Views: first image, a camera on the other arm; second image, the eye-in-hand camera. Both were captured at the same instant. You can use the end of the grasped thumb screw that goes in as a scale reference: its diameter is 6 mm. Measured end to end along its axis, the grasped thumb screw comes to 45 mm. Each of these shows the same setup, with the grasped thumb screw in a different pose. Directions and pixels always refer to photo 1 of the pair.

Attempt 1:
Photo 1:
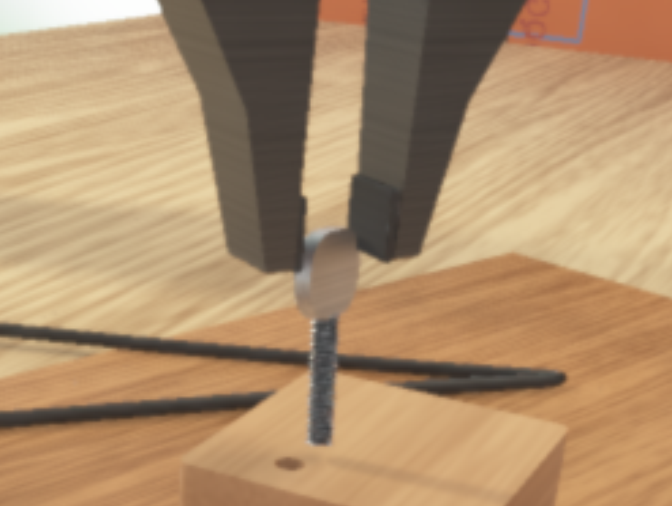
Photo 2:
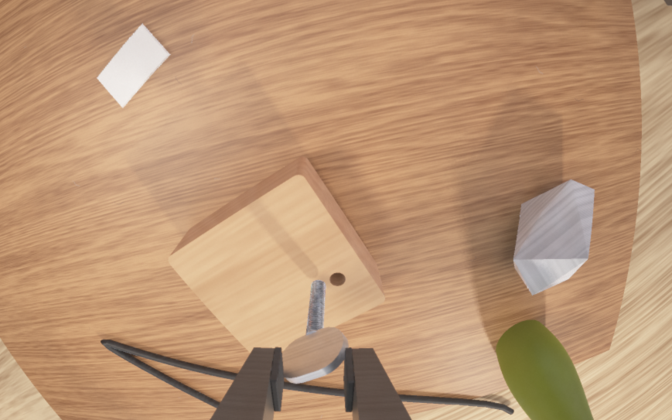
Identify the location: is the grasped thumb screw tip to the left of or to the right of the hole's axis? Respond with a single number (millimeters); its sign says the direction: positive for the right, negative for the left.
6

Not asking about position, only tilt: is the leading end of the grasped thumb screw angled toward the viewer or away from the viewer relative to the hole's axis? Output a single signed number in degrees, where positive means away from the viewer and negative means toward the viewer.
-8

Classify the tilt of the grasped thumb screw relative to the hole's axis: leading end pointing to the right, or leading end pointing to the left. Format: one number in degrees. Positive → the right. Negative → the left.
2

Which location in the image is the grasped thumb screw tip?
(319, 443)

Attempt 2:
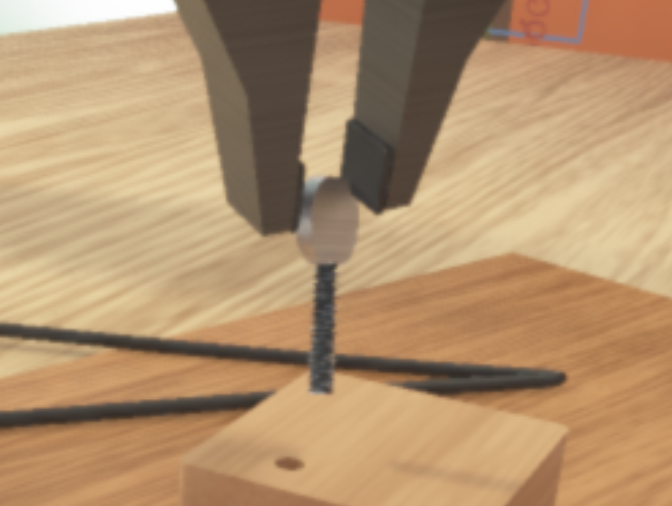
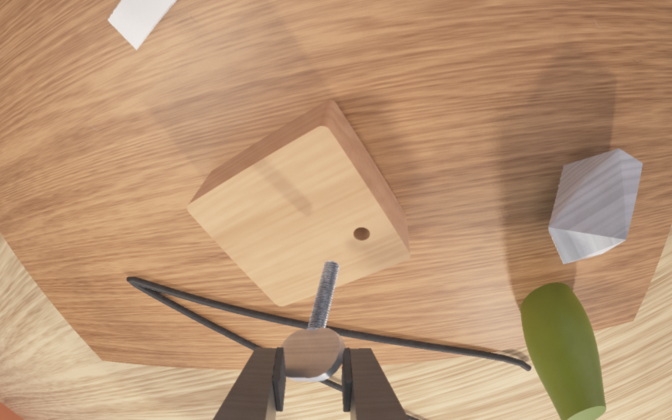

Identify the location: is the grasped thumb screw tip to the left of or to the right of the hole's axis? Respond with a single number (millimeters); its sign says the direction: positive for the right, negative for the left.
5

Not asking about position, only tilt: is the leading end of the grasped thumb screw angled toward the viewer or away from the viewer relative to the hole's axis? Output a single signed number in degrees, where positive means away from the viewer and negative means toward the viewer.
-15

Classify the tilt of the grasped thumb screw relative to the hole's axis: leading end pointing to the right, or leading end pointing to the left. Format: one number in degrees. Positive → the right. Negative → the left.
2

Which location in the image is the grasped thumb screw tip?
(320, 393)

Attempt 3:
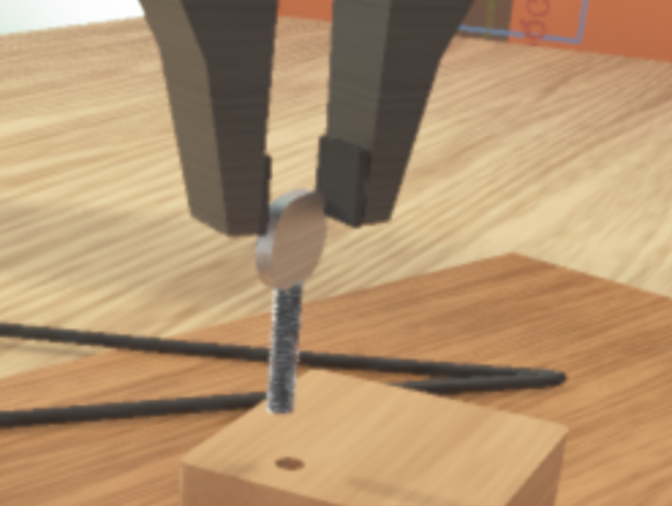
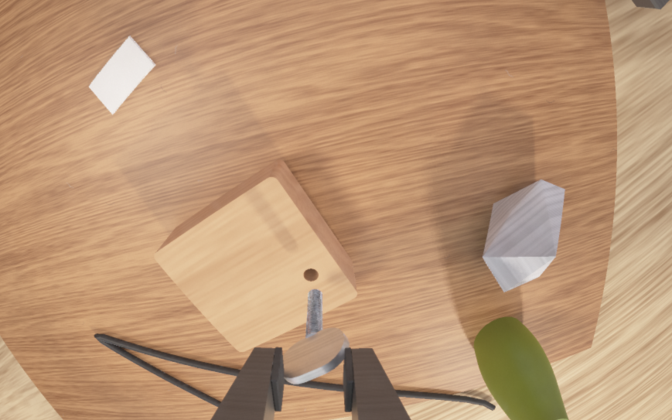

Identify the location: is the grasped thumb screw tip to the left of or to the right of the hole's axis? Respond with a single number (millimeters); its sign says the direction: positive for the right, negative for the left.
-3

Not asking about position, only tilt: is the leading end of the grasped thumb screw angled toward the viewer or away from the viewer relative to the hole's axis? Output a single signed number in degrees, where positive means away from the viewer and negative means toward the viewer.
0

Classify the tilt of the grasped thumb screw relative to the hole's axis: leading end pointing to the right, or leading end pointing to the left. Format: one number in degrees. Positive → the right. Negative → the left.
0

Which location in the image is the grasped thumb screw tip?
(280, 410)

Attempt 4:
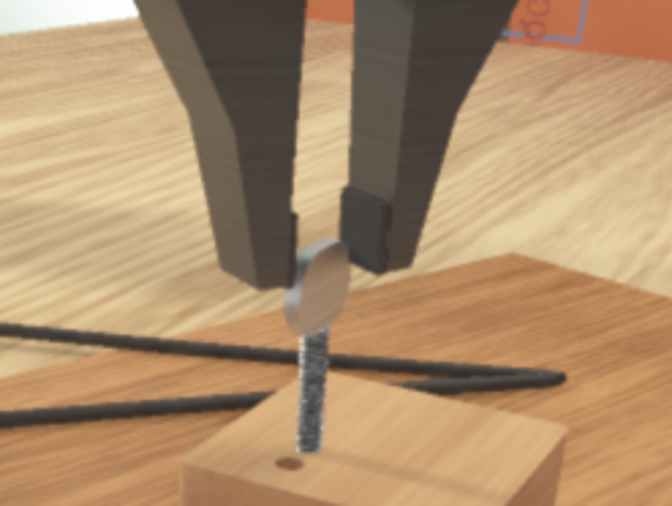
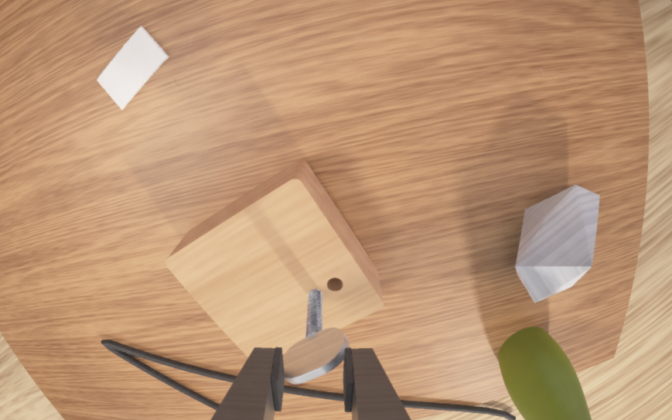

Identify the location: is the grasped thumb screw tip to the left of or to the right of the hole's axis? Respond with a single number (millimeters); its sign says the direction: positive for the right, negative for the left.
4

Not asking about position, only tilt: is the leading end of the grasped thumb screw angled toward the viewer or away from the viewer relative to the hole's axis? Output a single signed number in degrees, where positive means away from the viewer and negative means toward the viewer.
1

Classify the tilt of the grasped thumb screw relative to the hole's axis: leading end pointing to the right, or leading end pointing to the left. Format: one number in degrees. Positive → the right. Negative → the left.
1

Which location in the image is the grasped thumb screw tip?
(309, 448)

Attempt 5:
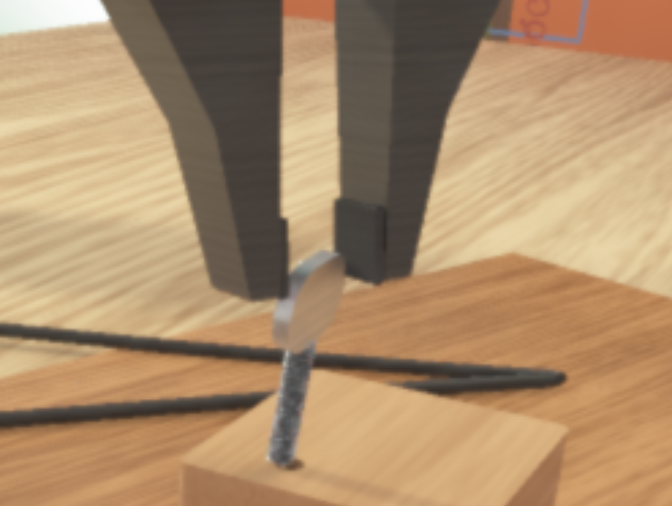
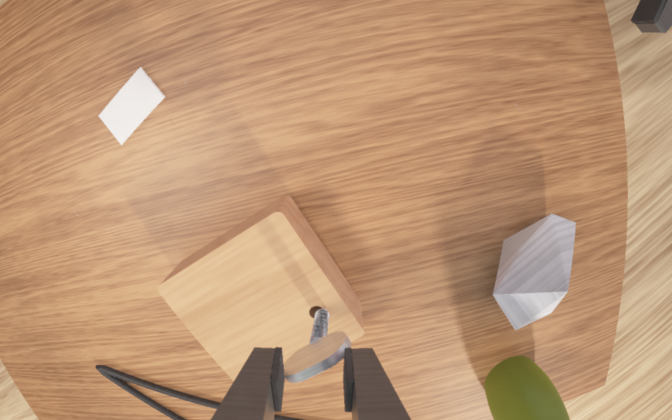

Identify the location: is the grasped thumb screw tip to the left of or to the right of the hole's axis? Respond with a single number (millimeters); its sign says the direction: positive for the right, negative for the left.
-2

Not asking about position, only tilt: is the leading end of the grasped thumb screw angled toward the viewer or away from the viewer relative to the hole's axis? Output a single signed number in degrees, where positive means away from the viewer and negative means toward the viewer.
6

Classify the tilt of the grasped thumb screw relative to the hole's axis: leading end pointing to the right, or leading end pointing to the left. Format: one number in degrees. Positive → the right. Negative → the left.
-6

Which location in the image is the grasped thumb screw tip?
(280, 459)
